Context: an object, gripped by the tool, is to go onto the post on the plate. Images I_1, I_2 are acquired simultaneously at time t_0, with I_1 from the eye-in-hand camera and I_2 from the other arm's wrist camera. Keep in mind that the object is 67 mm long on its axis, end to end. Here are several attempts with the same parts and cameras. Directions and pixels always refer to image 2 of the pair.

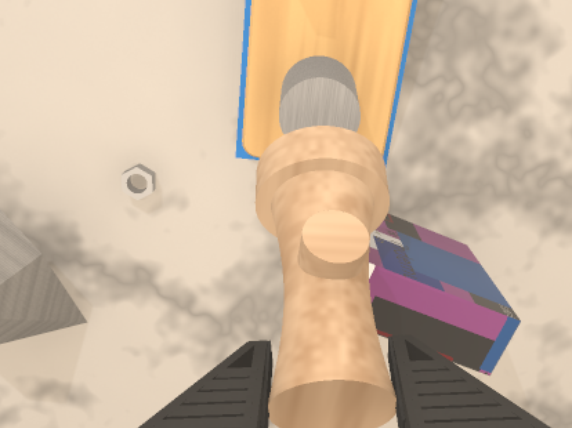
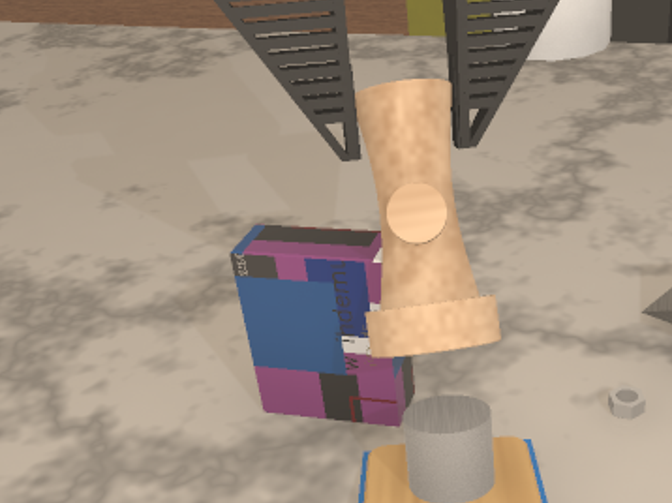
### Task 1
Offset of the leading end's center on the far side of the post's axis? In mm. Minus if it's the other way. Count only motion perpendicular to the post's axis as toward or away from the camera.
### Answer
10
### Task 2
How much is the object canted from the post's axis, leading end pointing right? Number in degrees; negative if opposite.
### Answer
3.4
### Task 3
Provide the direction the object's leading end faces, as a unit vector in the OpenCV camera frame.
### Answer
[0.14, 0.99, 0.06]
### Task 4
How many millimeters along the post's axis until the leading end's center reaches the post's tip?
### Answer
14 mm

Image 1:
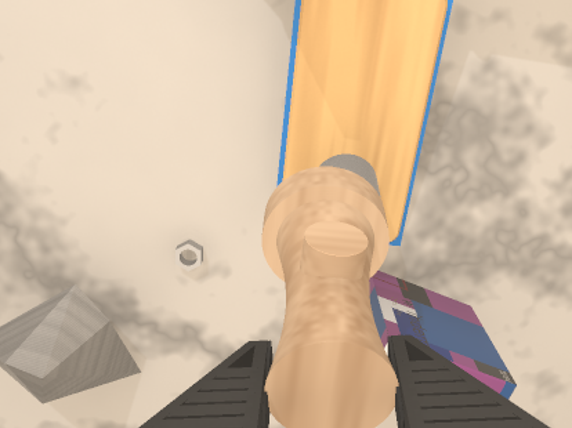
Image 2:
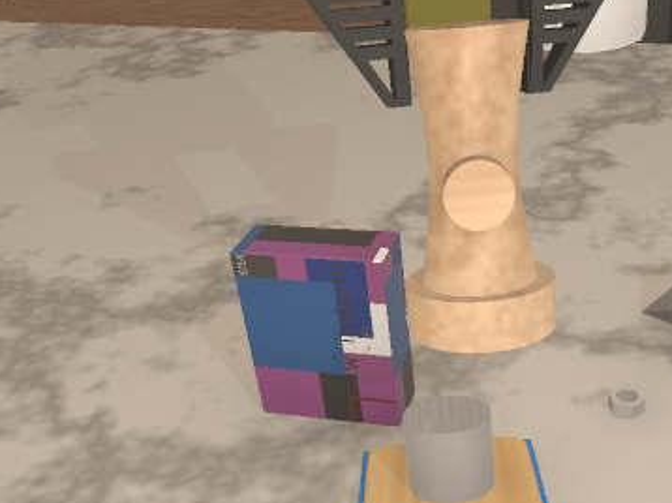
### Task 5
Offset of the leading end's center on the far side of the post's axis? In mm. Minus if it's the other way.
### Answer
-11
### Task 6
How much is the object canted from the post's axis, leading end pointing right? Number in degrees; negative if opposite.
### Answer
0.0
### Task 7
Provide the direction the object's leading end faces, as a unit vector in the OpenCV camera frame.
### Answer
[0.08, 0.92, 0.37]
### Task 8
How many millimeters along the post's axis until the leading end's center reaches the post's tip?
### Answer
28 mm

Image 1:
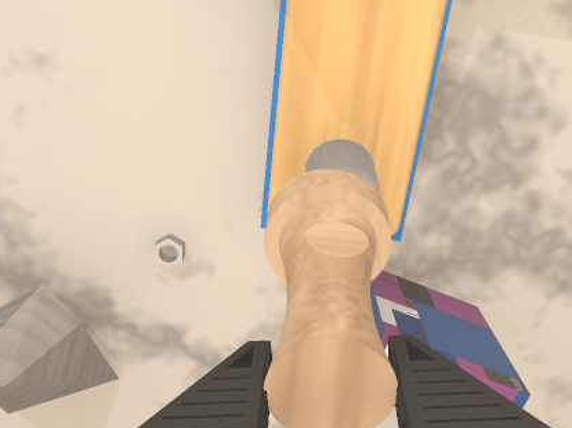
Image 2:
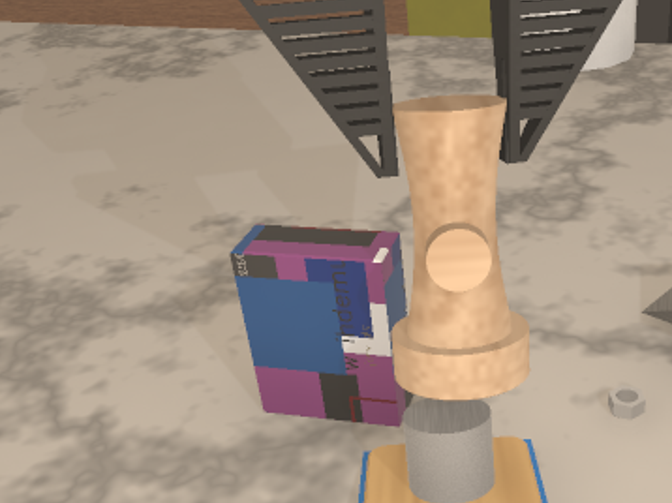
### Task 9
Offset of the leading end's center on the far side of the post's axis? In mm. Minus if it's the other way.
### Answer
2
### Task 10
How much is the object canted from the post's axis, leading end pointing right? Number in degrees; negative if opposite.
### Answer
-0.9
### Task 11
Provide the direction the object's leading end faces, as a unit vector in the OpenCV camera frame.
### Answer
[0.06, 0.92, 0.39]
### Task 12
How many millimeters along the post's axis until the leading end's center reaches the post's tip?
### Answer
11 mm
